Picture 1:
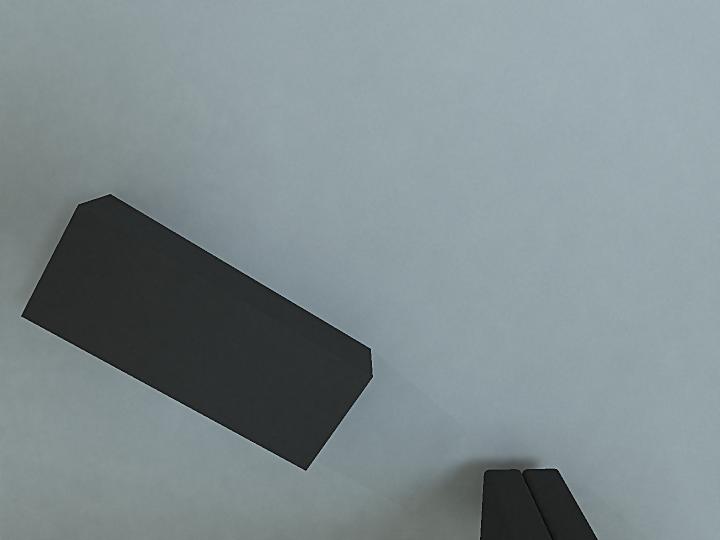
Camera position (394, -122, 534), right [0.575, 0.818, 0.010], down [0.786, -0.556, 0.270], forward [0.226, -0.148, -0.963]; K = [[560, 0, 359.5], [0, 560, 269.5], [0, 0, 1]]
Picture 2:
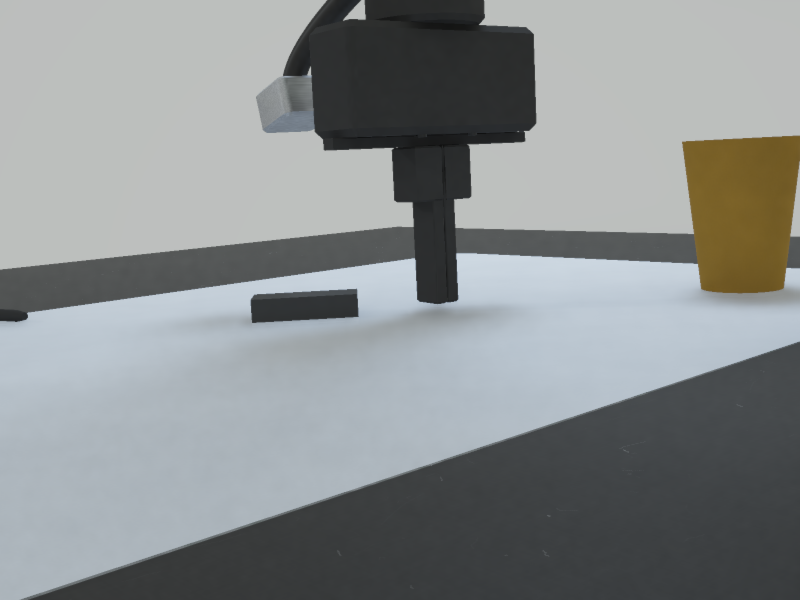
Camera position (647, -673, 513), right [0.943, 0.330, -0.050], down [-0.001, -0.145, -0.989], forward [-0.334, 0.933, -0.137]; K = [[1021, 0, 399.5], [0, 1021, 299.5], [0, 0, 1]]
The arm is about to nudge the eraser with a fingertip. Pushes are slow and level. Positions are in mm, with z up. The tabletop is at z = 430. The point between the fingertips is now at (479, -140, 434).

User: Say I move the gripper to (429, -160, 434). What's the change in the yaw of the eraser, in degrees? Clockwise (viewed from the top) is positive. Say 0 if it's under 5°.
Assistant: 0
